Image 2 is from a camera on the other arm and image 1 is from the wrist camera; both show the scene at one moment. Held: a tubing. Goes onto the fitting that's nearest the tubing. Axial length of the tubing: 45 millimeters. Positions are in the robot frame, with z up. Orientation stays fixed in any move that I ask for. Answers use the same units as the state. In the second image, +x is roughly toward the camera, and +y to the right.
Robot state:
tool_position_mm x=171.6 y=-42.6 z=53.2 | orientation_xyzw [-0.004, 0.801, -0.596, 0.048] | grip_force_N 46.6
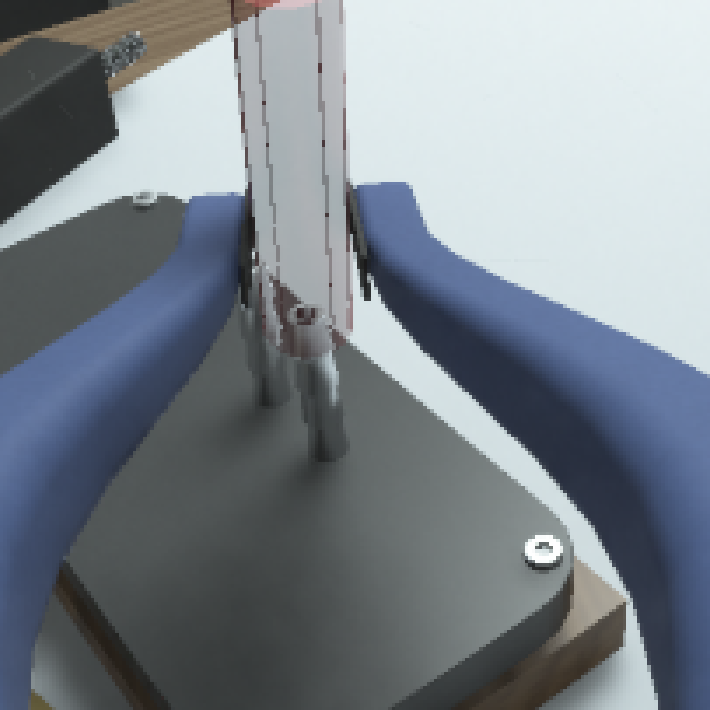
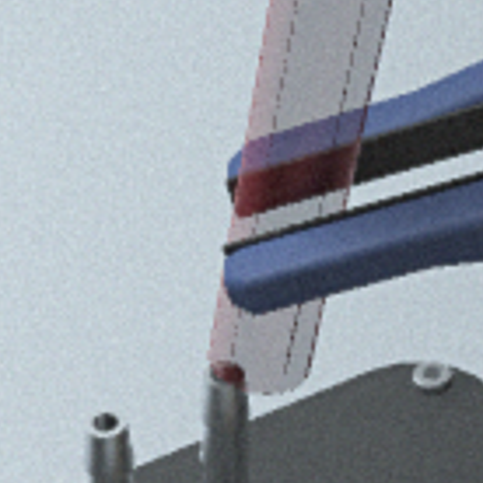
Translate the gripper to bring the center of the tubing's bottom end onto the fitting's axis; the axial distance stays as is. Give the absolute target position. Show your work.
Now at x=171.6 y=-42.6 z=53.2
Move by x=0.5 y=-3.4 z=0.0
x: 171.6 + 0.5 = 172.1
y: -42.6 - 3.4 = -46.0
z: 53.2 + 0.0 = 53.2
Answer: x=172.1 y=-46.0 z=53.2
